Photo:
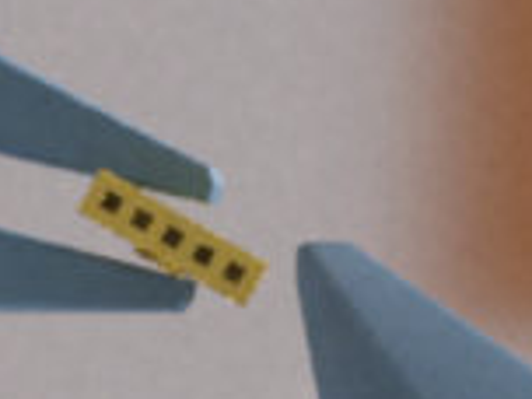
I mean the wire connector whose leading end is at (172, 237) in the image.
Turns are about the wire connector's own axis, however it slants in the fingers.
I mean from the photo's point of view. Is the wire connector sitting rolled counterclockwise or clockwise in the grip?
Clockwise

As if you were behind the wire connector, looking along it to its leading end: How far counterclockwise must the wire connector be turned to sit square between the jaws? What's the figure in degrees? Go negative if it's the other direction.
-15
